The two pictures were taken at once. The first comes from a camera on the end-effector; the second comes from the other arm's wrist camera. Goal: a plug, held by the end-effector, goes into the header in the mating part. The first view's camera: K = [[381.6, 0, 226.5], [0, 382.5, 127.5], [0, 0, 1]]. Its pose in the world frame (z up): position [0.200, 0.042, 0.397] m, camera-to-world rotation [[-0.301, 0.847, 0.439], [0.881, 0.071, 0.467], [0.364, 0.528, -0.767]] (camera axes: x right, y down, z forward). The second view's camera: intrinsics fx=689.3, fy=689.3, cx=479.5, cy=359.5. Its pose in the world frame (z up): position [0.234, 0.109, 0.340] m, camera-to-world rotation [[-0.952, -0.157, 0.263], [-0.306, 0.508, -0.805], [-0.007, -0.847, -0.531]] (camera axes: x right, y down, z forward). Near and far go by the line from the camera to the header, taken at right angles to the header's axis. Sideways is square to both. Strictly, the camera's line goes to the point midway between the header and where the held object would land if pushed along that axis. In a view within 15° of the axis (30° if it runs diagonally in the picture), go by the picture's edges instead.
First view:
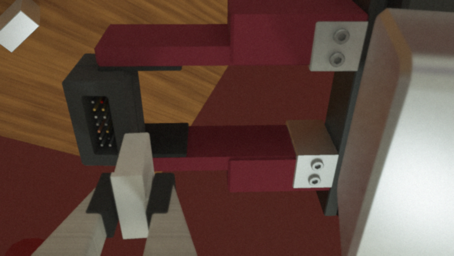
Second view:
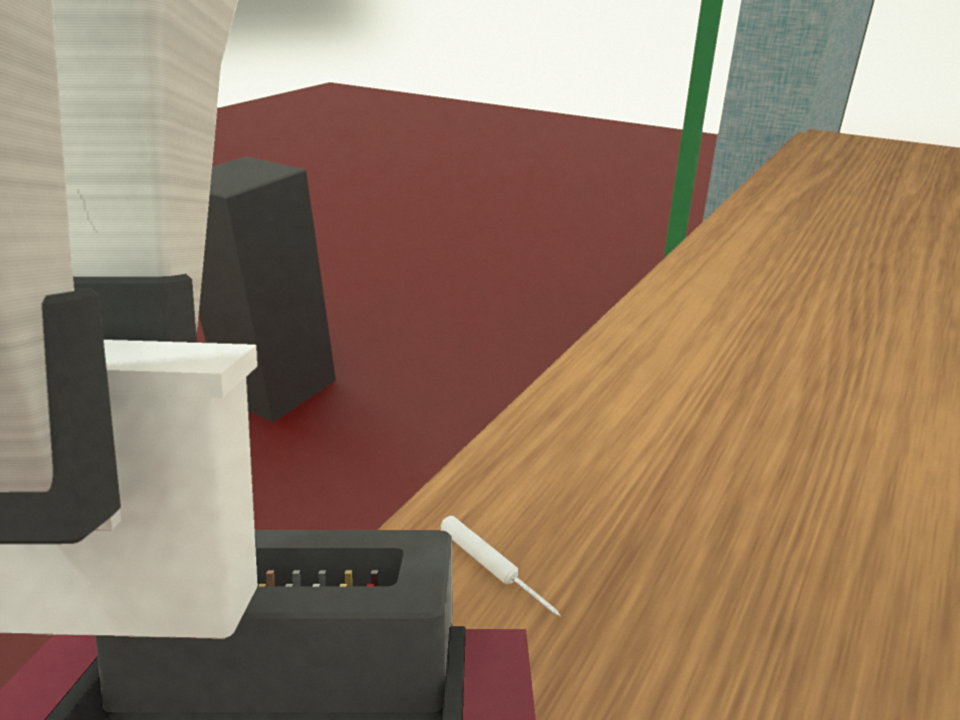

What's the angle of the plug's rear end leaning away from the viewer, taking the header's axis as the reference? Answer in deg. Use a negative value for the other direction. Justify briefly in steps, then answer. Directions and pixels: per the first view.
If it were straight, the plug would be seen about 40° from end-on
It's seen about 37° from end-on
Its rear end leans 40 - 37 = 3° toward the viewer, so its leading end points away from the viewer
Final answer: -3
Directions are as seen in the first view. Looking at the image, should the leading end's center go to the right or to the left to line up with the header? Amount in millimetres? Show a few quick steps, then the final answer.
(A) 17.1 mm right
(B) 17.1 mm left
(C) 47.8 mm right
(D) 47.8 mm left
Leading end at (140, 160), header at (100, 126)
Gap along the axis ≈ 2.6 mm
Pushed straight in, it lands at (142, 156)
Its miss has a component of 49.4 px to the right
Scale that way ≈ 2.89 px/mm
Offset = 49.4 / 2.89 = 17.1 mm
Final answer: B
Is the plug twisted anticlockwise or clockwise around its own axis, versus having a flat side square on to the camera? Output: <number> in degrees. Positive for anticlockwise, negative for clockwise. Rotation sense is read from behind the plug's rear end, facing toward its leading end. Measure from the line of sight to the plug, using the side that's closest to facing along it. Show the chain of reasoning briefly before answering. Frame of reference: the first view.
Across its leading end, its midline runs from (128, 161) to (152, 160)
Square to the camera, that would run from (128, 158) to (152, 162)
So it's rolled about 15° anticlockwise
Final answer: 15
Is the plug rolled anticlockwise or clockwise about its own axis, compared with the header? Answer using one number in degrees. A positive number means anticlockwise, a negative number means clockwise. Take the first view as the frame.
1
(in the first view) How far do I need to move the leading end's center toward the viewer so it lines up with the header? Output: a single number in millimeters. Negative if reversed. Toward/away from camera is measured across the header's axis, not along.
6.2
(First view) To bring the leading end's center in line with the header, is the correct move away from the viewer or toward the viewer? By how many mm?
Toward, 6.2 mm
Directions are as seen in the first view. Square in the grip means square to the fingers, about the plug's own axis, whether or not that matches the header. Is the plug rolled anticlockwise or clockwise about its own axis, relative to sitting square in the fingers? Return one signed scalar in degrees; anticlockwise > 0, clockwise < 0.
0
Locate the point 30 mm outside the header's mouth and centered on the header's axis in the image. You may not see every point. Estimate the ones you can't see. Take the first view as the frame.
(71, 186)
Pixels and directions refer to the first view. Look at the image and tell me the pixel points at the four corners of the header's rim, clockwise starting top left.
(80, 95), (107, 96), (118, 155), (94, 154)
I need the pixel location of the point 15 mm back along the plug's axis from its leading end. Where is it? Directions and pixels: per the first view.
(135, 188)
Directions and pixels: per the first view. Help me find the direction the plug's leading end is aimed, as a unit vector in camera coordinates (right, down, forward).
[-0.08, -0.52, 0.85]
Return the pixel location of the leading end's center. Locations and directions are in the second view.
(116, 607)
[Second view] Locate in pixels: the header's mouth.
(292, 566)
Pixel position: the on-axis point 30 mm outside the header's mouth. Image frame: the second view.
(277, 299)
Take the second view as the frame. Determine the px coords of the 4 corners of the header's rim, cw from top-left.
(199, 548), (405, 548), (396, 586), (165, 586)
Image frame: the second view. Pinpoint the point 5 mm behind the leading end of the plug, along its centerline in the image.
(111, 560)
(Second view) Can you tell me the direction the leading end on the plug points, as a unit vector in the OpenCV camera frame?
[-0.04, 0.96, 0.27]
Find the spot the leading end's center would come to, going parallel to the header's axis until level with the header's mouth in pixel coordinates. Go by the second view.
(119, 632)
